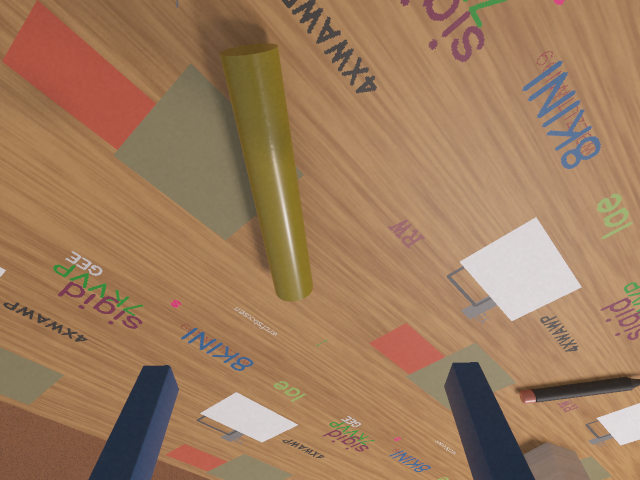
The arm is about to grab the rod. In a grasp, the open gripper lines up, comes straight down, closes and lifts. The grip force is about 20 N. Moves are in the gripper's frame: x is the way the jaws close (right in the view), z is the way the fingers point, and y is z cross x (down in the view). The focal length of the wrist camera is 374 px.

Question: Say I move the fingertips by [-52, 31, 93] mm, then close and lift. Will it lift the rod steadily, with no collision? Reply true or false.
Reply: false
